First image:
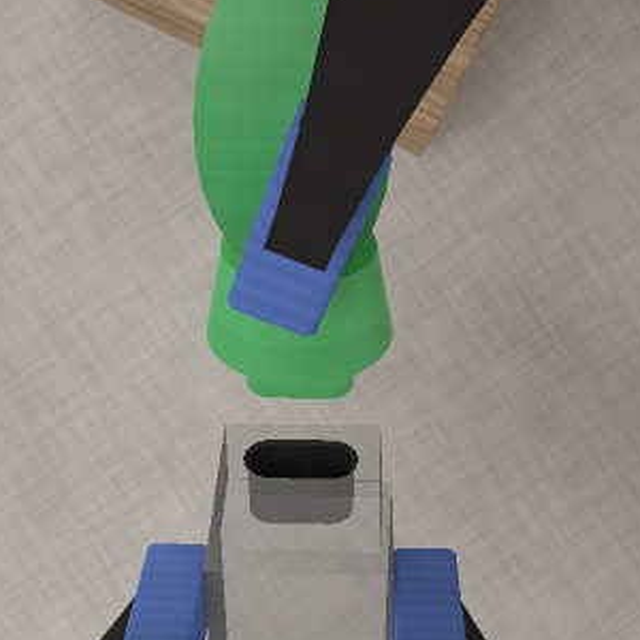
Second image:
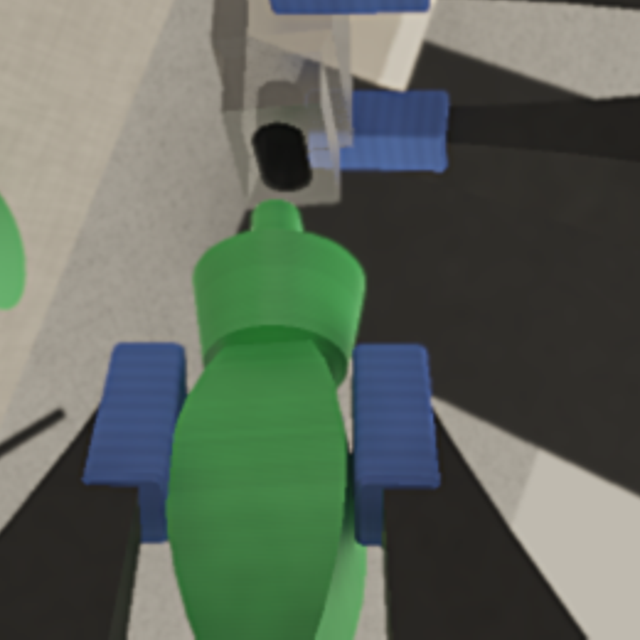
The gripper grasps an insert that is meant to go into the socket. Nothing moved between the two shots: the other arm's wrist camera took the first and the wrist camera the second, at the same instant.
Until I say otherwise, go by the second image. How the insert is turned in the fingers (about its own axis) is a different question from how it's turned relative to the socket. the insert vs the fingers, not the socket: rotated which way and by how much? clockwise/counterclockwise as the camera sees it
counterclockwise, 8°

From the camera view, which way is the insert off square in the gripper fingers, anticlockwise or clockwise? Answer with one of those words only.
anticlockwise

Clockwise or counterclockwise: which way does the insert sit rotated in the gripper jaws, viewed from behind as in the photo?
Counterclockwise
